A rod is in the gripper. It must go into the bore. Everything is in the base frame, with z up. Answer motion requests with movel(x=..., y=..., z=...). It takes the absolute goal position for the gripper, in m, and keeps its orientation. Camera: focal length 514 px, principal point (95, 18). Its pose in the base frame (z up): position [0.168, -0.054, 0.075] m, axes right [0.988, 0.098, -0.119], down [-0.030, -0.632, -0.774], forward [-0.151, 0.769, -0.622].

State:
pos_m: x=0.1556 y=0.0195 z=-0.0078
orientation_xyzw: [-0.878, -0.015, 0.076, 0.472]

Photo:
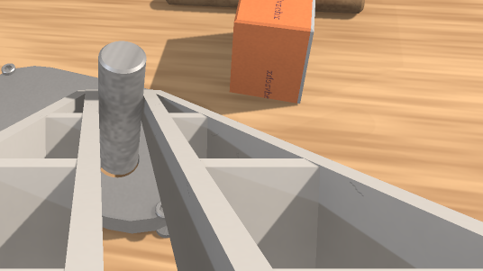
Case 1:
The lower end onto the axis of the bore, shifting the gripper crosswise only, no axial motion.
movel(x=0.1540, y=0.0280, z=-0.0078)
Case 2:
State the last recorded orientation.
[-0.878, -0.015, 0.076, 0.472]
